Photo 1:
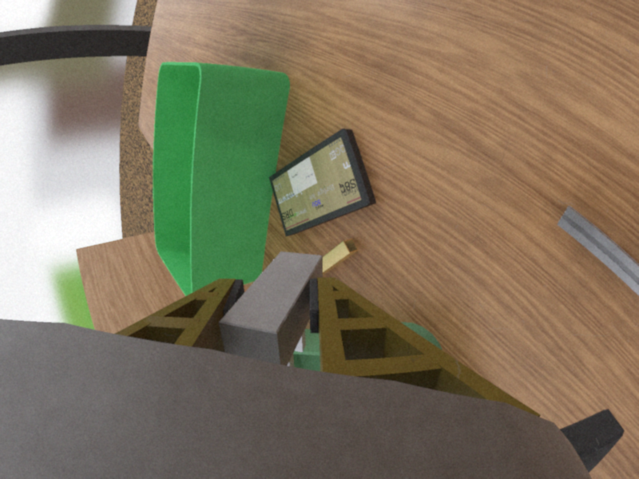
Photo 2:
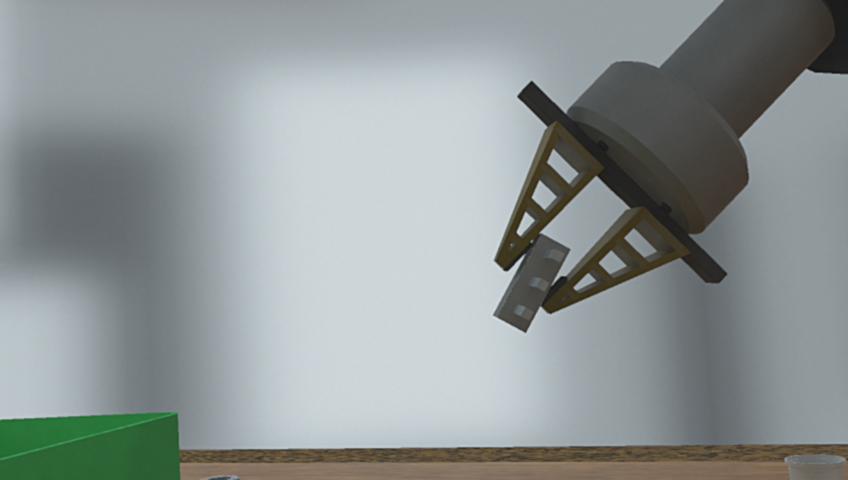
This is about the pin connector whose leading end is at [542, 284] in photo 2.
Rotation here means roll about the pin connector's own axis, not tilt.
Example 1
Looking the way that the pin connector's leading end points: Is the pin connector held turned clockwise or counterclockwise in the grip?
clockwise
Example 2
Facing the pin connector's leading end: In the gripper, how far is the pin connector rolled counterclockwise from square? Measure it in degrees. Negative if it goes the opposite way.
16
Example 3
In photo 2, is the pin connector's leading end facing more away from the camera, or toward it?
toward
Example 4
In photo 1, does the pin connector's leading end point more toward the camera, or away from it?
away
